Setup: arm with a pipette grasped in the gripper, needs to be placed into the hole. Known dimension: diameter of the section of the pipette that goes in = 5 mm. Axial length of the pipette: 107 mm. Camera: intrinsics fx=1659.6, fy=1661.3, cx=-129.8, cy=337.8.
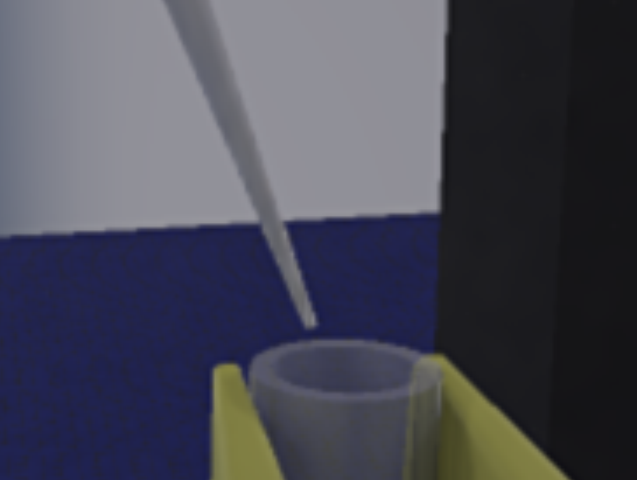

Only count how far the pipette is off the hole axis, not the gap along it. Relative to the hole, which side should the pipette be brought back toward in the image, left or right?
Right

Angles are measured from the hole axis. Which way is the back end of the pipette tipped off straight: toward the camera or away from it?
The back end is tipped toward the camera.

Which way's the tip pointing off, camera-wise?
Away from the camera.

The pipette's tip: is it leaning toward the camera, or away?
away

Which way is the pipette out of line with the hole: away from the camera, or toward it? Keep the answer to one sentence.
It is out of line away from the camera.

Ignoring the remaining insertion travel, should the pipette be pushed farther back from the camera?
No.

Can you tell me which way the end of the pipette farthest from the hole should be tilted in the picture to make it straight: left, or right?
Right

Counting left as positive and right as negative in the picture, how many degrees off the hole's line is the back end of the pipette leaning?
19°

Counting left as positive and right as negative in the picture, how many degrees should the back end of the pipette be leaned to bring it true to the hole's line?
-19°
